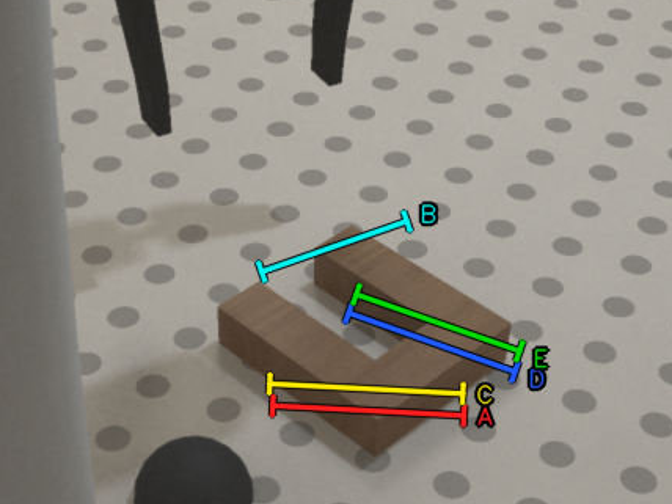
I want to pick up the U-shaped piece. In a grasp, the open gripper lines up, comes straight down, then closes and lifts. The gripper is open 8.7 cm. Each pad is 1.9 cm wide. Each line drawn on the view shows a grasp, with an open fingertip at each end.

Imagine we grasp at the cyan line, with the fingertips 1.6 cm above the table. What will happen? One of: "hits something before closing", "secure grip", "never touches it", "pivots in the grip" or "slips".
secure grip
